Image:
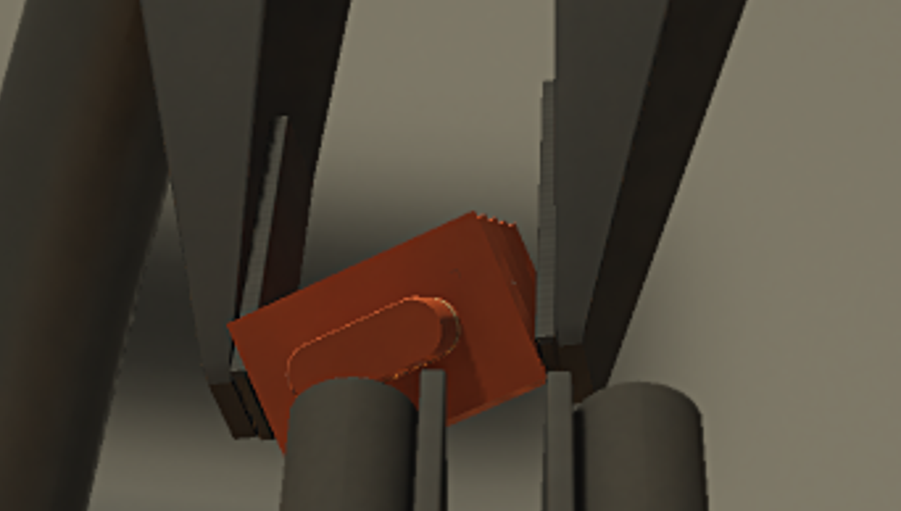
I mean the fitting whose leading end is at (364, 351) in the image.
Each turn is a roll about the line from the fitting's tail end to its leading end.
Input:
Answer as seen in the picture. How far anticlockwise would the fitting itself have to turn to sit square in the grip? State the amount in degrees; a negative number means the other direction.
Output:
-17

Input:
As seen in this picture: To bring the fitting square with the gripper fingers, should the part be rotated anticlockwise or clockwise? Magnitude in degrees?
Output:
Clockwise, 17°

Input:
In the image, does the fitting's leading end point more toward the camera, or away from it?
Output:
Toward

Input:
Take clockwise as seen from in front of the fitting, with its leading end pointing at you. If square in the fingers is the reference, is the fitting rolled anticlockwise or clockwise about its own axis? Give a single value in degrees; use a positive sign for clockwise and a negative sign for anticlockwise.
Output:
-17
